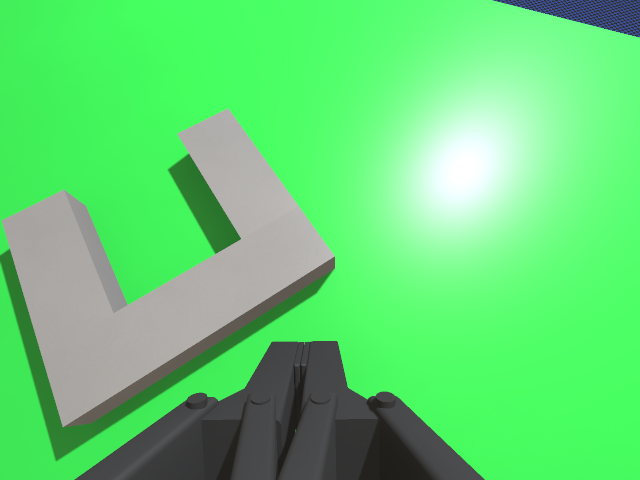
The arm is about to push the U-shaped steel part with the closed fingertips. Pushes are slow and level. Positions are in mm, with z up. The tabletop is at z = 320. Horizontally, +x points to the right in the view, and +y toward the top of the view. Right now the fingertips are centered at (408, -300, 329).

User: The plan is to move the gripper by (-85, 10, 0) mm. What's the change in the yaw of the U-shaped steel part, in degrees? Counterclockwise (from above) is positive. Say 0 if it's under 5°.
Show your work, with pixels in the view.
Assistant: The push goes from (305, 370) to (80, 343).
In the view, it goes mostly left.
The center of mass is at (175, 258).
The push's line passes below the center of mass.
Pushing left, below the center of mass, turns it clockwise.
Answer: -26
